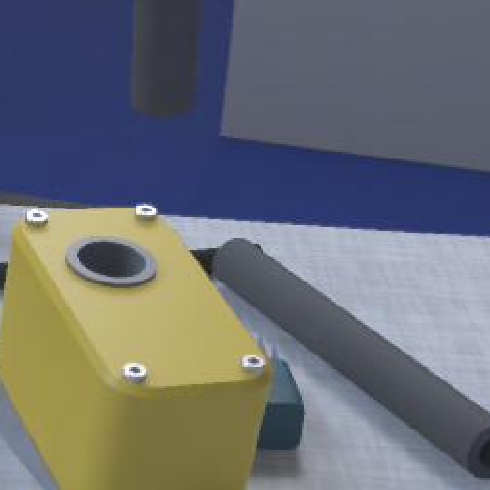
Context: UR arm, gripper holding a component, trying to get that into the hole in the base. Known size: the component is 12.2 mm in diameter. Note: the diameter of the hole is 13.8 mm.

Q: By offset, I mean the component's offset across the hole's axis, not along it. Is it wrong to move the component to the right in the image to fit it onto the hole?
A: Yes

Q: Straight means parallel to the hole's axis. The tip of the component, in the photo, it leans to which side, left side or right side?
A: right

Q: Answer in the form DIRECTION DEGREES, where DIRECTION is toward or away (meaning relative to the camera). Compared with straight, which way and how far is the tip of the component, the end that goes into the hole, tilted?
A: away 3

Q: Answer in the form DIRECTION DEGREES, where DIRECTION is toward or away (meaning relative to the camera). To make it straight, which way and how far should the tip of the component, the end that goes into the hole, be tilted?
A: toward 3
